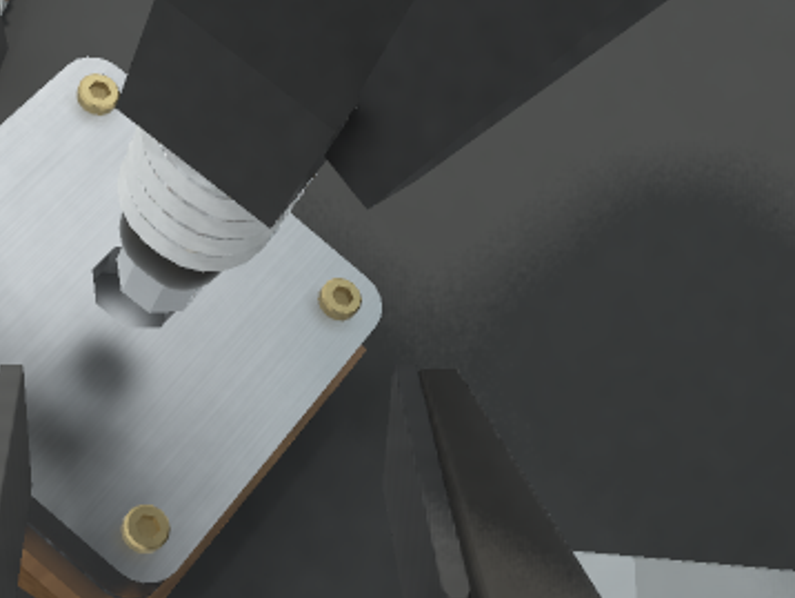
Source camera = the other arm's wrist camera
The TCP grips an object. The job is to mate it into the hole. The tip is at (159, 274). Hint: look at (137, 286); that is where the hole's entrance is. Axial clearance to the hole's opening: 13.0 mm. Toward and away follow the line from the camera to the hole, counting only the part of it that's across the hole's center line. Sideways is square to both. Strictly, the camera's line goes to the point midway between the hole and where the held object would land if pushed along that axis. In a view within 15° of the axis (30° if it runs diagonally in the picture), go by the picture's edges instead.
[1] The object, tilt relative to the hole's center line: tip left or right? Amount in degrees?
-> 1° right

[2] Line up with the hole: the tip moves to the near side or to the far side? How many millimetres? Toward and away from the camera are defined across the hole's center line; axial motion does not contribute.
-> 4.7 mm to the far side

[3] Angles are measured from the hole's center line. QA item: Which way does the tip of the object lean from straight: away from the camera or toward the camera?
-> The tip leans 5° away from the camera.

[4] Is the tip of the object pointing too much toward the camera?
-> No
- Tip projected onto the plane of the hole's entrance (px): (130, 322)
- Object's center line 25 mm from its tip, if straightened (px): (228, 158)
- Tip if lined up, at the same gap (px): (166, 236)
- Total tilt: 5°
